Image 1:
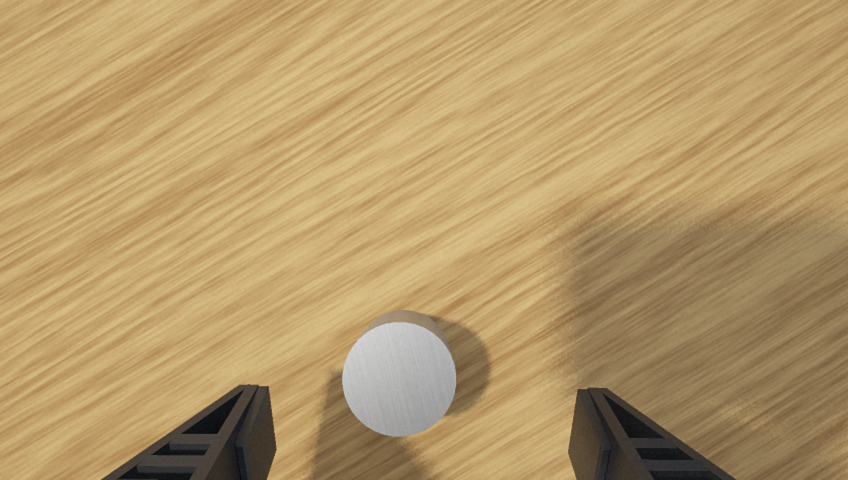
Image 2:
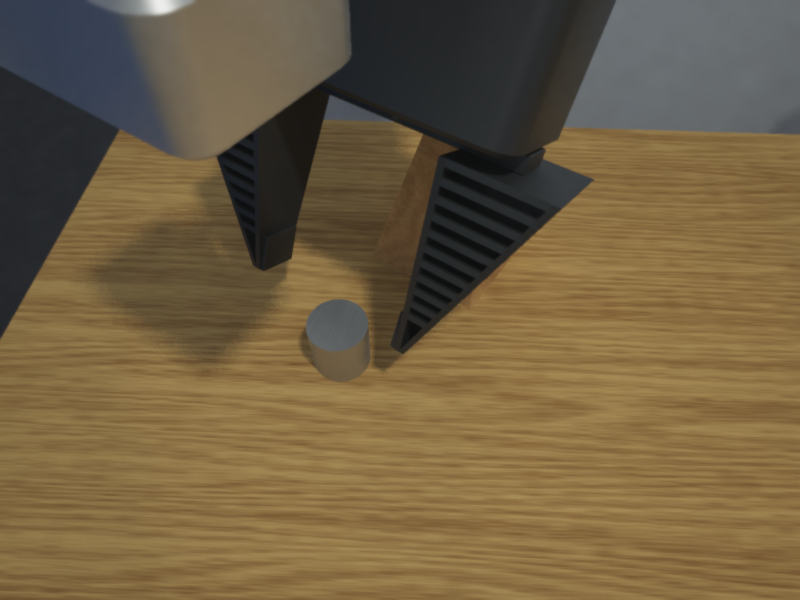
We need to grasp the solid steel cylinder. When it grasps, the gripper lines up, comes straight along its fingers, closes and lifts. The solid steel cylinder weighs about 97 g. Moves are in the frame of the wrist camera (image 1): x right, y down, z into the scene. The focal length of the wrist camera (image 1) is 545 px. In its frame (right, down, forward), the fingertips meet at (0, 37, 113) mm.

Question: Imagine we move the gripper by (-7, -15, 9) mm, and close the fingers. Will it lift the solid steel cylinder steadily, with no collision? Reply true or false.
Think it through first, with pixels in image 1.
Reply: Open fingertips: (254, 338) and (530, 341)
Their height above the table: 22 mm
Way in: clear.
The fingers overlap it by 9 mm from their tips.
Width at the pads: 24 mm
Once gripped, the pads press on it head-on.
Weight: about 97 g
Center of mass: (401, 366)
The pads can hold that.
Answer: true
